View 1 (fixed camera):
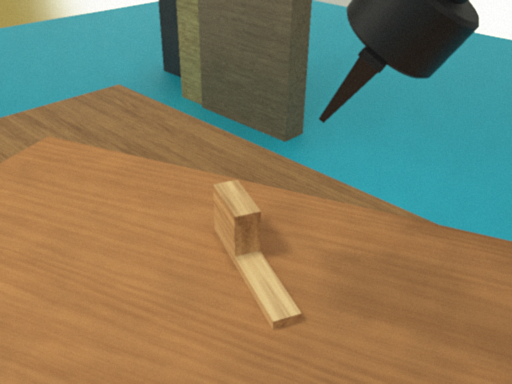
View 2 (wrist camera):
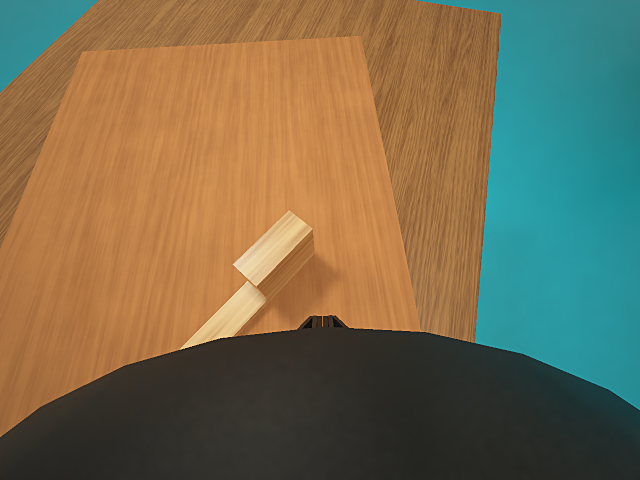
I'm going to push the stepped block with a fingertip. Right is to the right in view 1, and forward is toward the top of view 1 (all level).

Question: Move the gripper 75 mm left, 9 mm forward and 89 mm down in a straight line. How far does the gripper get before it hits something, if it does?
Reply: About 105 mm
